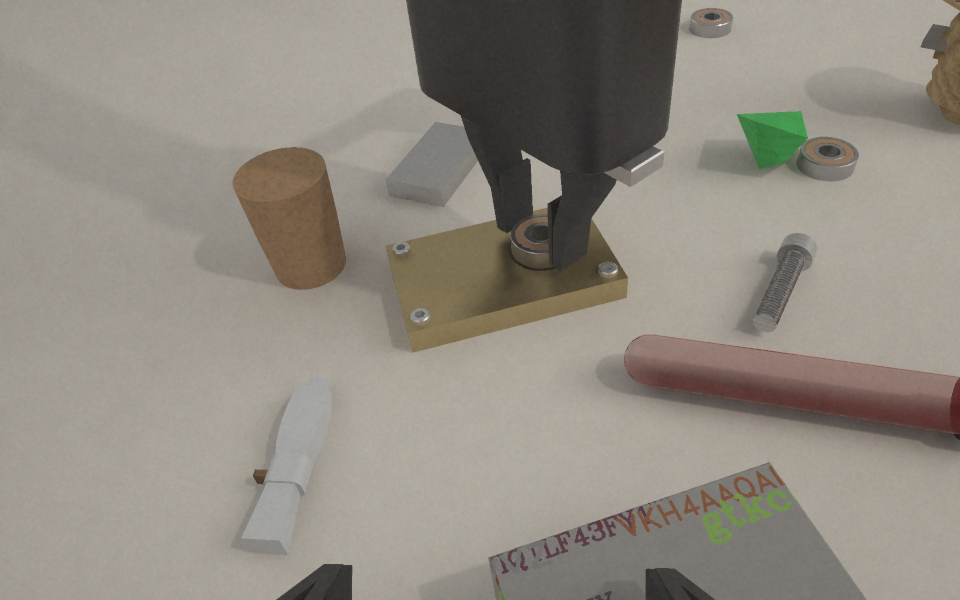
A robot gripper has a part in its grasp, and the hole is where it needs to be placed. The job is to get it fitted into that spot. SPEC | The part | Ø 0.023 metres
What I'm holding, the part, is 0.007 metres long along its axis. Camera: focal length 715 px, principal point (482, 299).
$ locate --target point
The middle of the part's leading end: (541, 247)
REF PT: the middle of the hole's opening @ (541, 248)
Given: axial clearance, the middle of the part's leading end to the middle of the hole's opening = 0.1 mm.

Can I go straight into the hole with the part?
Yes. It's lined up and straight, so push it straight in.
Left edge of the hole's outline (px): (511, 249)
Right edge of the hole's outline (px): (572, 246)
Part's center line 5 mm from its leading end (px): (541, 237)
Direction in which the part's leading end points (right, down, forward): [0.09, 0.71, 0.70]
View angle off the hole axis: 49°
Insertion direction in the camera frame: [0.09, 0.71, 0.70]
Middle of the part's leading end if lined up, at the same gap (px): (541, 247)
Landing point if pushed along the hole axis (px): (541, 248)
